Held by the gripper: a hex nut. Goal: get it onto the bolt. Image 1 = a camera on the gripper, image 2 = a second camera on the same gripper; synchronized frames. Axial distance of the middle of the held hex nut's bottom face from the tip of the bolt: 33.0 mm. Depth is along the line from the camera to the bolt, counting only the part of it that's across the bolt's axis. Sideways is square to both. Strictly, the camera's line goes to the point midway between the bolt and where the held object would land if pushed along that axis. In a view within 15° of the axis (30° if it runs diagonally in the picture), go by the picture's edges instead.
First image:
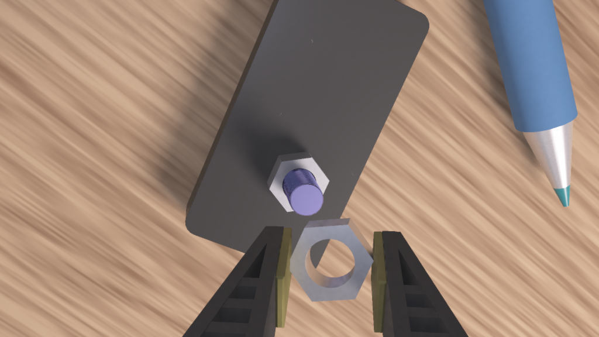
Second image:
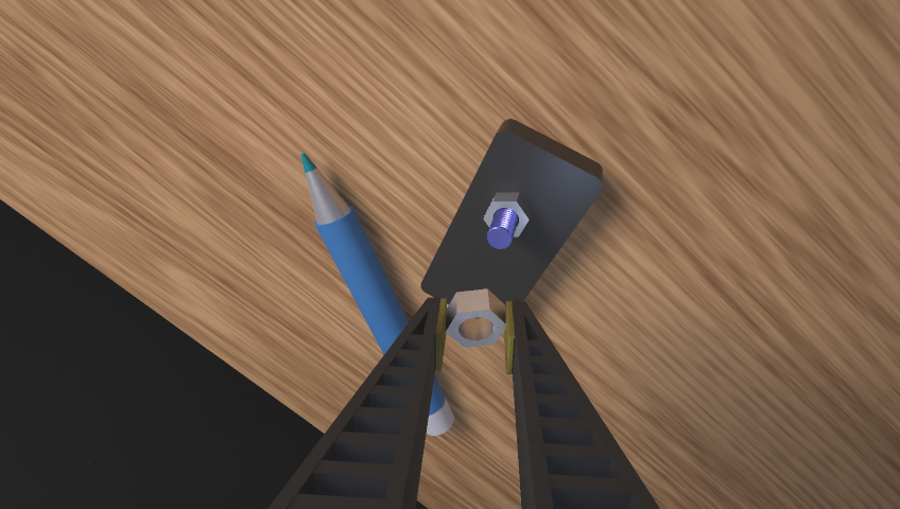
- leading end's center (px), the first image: (333, 254)
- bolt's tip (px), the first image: (306, 200)
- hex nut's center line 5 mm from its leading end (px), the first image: (330, 261)
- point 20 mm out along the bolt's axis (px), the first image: (321, 230)
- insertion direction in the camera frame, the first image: [-0.13, -0.25, 0.96]
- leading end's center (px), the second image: (474, 307)
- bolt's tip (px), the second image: (499, 238)
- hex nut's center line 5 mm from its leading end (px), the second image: (476, 323)
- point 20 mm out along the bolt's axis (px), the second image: (485, 276)
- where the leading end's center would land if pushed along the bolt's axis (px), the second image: (499, 239)
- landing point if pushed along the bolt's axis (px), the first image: (306, 199)

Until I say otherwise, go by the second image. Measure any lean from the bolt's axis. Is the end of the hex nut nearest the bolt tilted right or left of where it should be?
left

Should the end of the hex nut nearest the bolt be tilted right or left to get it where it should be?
right
